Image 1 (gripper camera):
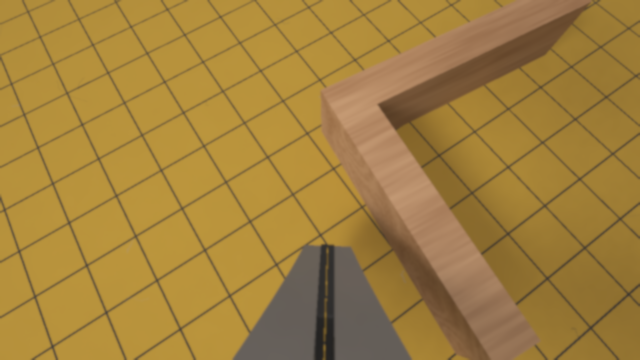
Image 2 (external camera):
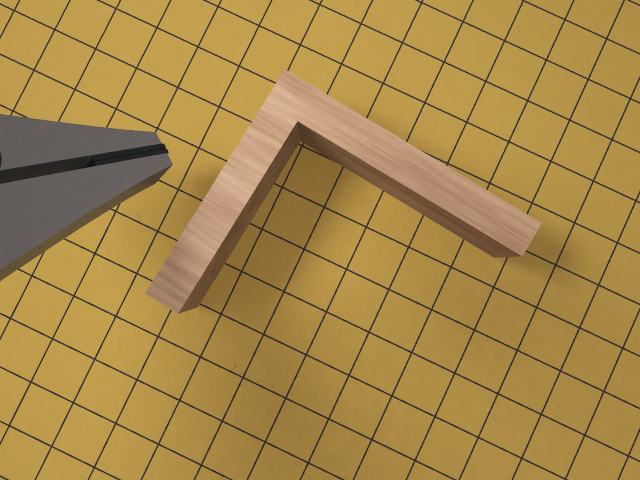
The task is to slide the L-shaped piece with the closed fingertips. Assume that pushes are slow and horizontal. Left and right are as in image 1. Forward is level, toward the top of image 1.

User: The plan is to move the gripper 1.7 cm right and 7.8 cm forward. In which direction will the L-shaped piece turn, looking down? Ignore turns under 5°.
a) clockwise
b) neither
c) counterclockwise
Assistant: a
